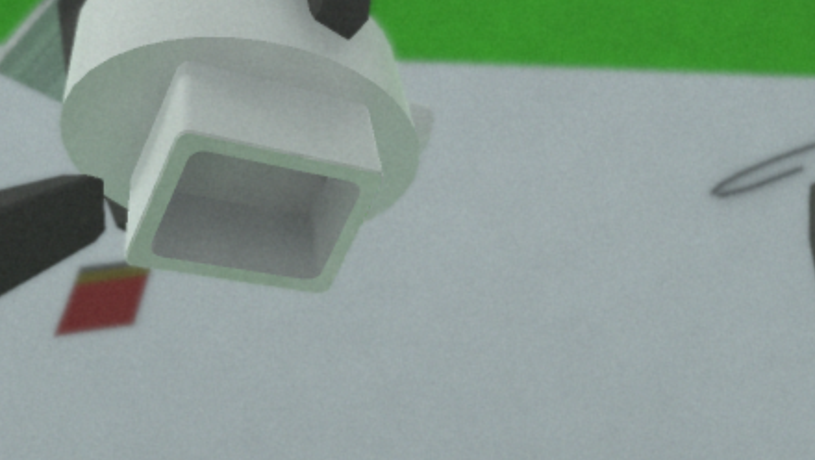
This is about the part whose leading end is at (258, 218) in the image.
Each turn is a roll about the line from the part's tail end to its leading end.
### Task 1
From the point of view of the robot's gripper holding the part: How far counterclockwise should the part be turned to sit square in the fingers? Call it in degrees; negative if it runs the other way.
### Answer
17

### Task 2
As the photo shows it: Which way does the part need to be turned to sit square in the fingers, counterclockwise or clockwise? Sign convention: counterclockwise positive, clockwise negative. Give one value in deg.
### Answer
-17
